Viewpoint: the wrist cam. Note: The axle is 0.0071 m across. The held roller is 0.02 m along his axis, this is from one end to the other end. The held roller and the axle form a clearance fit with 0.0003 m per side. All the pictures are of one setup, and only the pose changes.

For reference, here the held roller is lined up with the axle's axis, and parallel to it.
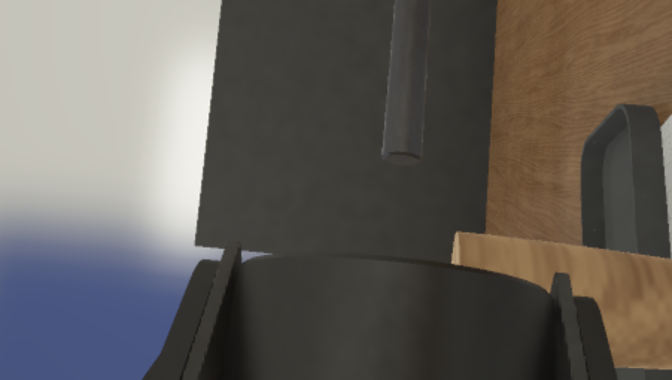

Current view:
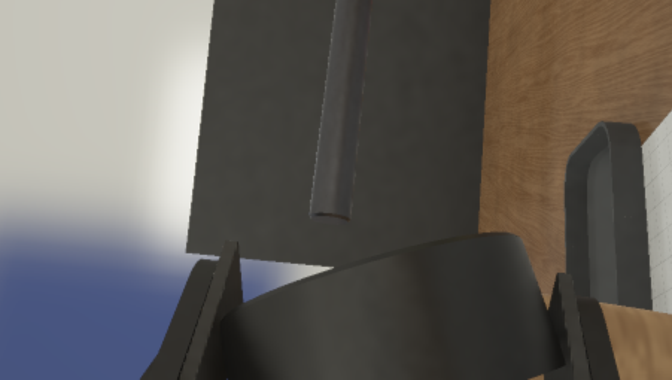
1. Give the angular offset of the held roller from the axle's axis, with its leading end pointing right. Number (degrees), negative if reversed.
-21

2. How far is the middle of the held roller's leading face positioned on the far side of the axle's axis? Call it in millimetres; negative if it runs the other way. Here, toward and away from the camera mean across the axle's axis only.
+1

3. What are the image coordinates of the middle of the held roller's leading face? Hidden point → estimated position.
(372, 281)

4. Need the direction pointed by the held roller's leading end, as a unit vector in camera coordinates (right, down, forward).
[-0.26, -0.86, 0.44]

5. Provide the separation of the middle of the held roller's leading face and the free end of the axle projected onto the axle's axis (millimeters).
9 mm

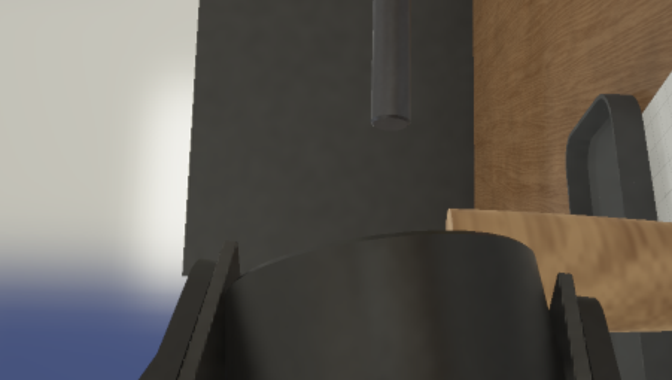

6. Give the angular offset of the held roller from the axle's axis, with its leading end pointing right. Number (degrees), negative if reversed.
-9

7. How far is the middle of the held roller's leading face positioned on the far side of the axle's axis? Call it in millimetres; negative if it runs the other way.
+4

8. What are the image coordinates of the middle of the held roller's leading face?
(380, 279)

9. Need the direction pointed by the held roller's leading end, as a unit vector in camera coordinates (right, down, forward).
[-0.11, -0.83, 0.54]

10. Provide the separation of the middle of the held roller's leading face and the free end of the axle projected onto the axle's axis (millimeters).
26 mm

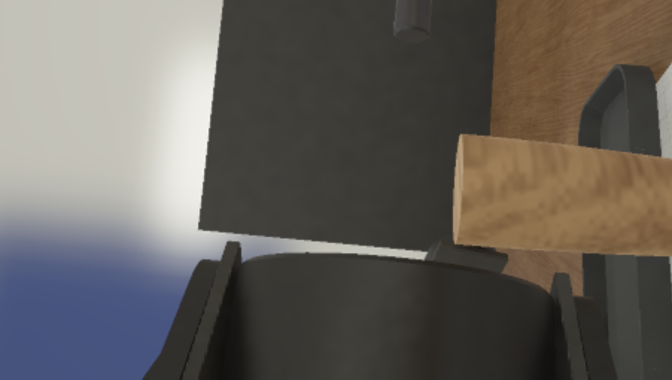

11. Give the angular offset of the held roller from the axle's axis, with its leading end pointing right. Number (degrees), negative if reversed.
0

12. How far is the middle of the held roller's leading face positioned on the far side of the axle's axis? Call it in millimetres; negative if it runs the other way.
-2

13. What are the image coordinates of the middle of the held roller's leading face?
(393, 282)

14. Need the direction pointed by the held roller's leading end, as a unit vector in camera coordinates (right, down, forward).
[0.10, -0.89, 0.45]

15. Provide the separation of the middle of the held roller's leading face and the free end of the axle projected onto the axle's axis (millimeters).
46 mm

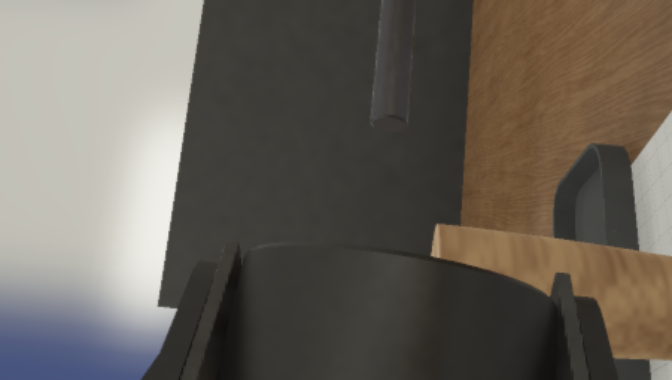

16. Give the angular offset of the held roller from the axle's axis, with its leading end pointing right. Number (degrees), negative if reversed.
+4

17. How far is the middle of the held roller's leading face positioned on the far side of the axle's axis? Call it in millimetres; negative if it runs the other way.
0

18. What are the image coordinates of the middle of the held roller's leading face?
(396, 282)

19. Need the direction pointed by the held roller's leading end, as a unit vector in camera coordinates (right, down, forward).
[0.16, -0.87, 0.47]

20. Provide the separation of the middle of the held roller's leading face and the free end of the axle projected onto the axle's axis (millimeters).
28 mm

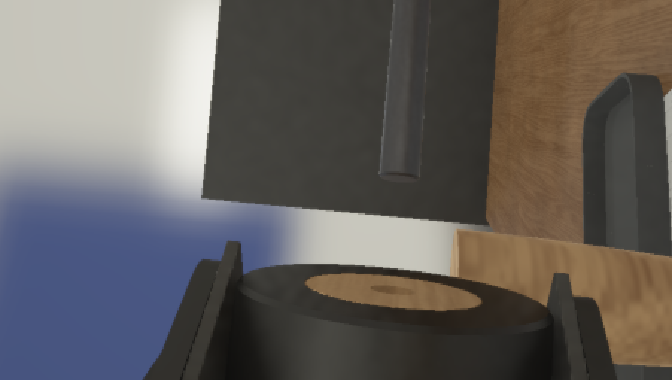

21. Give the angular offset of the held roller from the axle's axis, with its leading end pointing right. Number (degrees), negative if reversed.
0

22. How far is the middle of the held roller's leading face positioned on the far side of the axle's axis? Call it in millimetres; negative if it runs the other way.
-1

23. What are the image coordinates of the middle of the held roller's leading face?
(393, 289)

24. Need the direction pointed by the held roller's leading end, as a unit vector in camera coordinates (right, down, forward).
[0.09, -0.98, 0.18]

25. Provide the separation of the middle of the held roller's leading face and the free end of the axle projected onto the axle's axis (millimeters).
18 mm

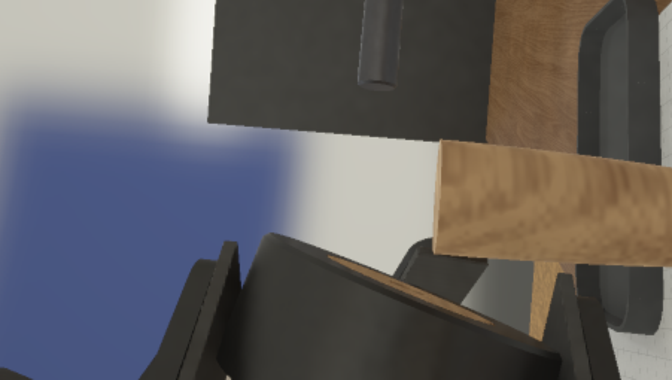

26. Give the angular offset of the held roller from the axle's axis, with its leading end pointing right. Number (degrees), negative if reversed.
+16

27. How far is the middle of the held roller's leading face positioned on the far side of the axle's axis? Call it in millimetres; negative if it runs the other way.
0

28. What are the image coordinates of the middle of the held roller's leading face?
(409, 289)

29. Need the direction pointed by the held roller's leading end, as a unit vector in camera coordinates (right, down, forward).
[0.36, -0.90, 0.25]

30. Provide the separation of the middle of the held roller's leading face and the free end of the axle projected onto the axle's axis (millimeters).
33 mm

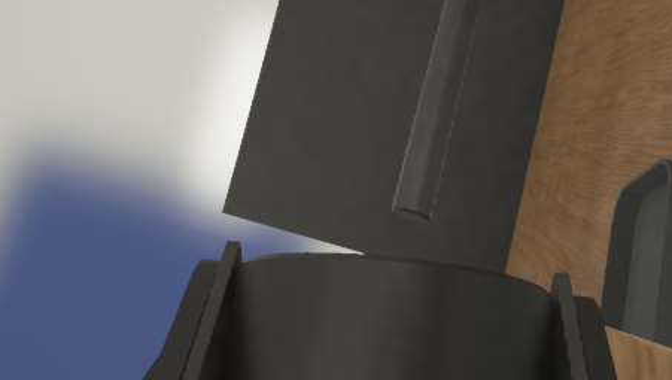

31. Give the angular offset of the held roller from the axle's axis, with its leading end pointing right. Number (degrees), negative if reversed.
-10

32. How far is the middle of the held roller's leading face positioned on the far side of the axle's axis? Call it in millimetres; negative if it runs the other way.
-4

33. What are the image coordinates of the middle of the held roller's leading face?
(393, 282)

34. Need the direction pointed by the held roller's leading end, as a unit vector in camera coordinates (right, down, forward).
[0.10, -0.89, 0.45]

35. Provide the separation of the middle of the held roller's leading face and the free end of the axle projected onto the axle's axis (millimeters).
12 mm
